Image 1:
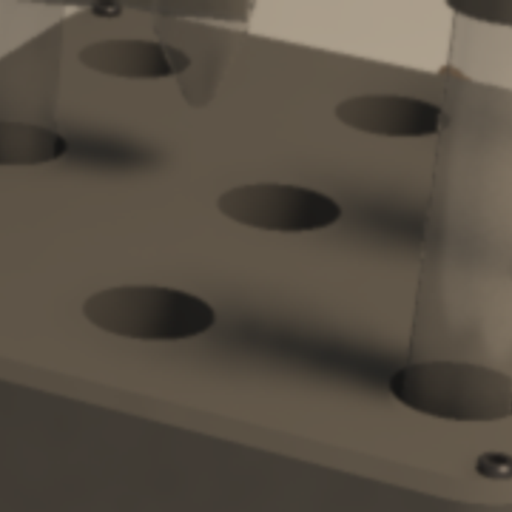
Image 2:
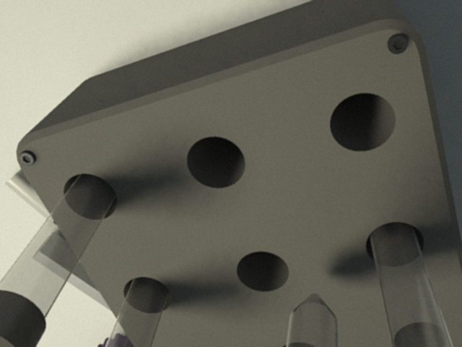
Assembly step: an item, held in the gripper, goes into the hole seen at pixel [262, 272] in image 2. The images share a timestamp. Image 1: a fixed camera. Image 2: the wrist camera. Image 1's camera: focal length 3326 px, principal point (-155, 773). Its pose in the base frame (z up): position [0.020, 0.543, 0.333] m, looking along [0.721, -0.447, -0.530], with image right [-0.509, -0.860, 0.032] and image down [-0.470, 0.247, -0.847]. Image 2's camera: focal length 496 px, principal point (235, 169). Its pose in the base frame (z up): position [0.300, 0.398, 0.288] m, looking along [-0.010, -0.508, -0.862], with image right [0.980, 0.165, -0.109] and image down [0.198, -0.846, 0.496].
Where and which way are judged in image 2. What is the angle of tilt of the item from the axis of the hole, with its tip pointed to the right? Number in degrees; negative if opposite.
4
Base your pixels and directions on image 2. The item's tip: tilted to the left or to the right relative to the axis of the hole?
right
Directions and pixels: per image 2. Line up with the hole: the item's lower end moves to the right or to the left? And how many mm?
left, 14.2 mm
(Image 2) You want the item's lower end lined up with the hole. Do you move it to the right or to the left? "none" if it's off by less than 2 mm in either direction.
left
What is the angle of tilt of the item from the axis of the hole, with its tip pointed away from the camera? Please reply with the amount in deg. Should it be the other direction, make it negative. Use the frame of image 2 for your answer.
9
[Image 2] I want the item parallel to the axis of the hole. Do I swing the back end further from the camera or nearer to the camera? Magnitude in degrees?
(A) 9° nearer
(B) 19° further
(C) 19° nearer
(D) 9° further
D
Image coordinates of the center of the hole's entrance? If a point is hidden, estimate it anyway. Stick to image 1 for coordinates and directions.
(279, 207)
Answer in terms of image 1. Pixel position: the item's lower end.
(198, 101)
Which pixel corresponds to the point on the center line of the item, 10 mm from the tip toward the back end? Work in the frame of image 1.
(200, 26)
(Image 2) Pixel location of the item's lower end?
(314, 297)
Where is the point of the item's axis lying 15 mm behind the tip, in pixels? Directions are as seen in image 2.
(312, 335)
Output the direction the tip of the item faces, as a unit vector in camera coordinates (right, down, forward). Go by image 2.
[0.18, -0.35, 0.92]
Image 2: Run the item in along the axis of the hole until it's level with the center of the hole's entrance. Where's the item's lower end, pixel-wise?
(313, 274)
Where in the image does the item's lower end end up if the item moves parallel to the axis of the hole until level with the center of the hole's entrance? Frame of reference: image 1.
(192, 171)
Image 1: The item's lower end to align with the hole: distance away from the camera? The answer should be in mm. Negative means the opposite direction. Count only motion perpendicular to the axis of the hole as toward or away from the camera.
-9.2
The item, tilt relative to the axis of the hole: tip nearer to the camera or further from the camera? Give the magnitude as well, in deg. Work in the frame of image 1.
further, 10°
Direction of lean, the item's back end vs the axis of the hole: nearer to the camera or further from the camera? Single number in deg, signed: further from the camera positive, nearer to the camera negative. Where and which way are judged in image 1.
-10
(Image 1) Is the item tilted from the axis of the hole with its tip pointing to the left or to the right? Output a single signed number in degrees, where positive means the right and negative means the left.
3
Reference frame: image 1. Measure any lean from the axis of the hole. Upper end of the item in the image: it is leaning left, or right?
left
